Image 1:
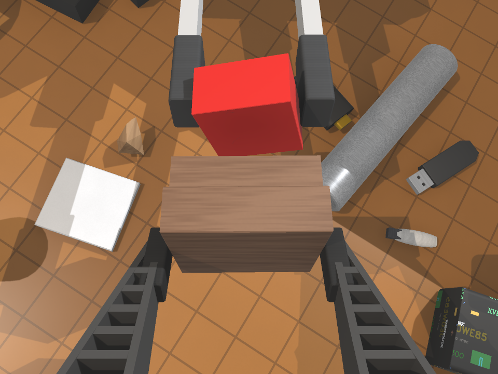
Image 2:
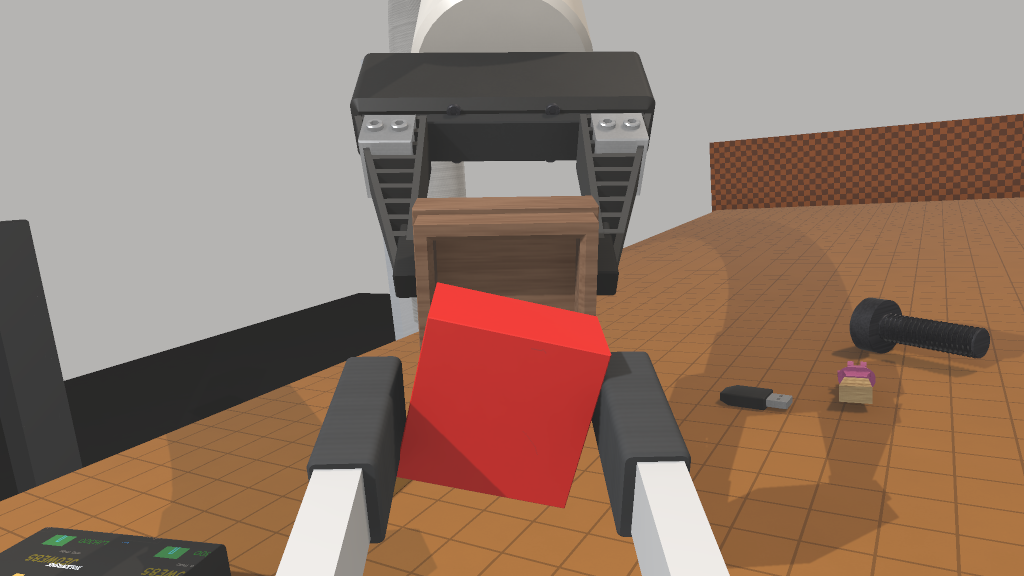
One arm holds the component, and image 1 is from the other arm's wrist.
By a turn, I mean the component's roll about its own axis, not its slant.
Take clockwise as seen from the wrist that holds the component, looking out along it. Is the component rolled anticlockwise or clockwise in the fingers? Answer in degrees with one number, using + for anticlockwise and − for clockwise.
-14
